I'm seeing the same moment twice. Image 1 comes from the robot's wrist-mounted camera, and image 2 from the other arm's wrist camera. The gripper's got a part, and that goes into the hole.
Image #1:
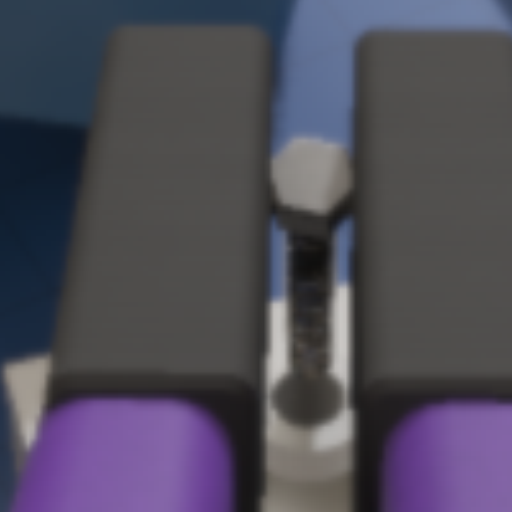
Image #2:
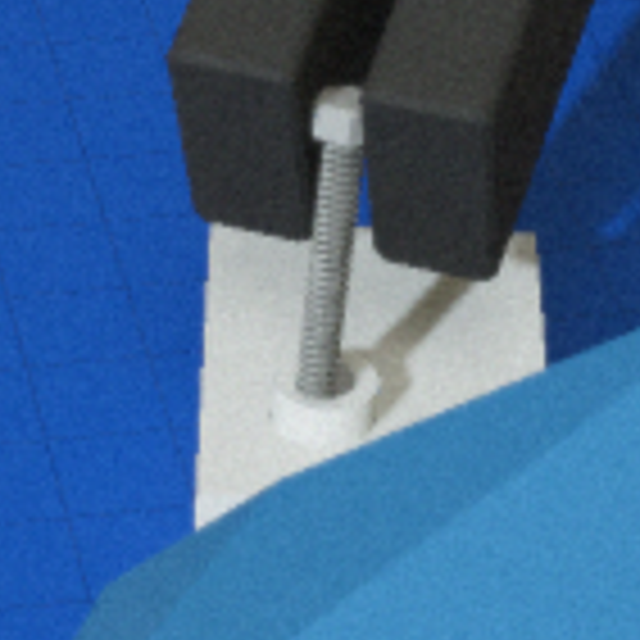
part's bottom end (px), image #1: (310, 358)
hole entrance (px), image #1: (308, 397)
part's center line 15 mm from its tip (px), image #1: (311, 236)
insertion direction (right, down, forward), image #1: [-0.01, 0.68, 0.73]
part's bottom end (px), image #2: (314, 394)
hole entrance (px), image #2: (326, 379)
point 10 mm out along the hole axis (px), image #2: (334, 259)
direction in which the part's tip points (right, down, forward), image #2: [-0.08, 0.81, 0.57]
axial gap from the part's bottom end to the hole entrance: 0.4 mm
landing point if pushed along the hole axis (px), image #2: (314, 398)
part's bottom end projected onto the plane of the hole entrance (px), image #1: (309, 362)

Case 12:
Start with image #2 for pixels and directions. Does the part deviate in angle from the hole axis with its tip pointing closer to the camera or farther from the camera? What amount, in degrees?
10° closer

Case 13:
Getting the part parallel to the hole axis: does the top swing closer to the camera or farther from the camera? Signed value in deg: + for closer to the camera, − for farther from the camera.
+10

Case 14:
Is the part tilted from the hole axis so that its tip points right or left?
left

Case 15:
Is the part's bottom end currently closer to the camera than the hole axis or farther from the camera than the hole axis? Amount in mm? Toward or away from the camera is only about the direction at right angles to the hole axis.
2.4 mm closer

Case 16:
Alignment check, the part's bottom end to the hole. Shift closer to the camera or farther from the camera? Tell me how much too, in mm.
2.4 mm farther
